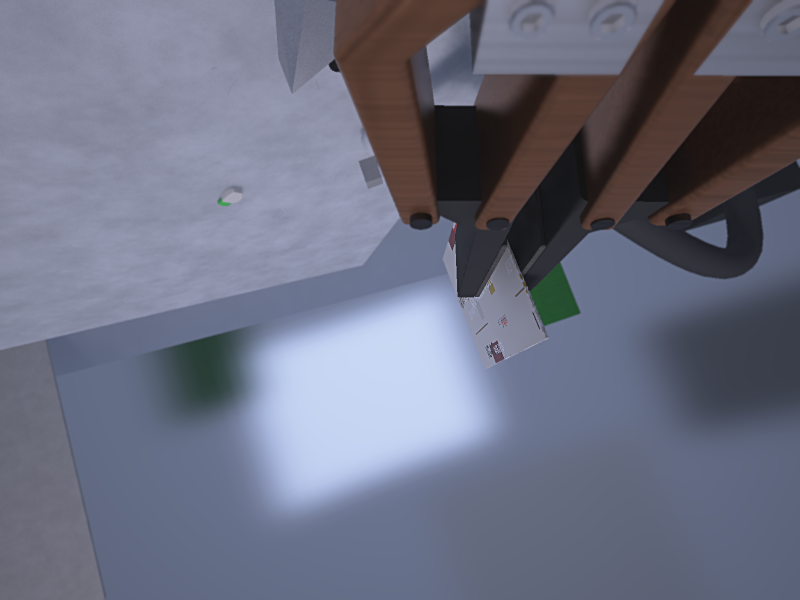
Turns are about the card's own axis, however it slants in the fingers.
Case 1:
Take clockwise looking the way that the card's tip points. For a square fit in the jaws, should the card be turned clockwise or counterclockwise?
clockwise
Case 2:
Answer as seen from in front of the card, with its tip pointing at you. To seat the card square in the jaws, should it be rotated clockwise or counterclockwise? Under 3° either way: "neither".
counterclockwise
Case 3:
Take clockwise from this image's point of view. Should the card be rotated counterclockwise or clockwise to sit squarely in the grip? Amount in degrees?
clockwise, 19°
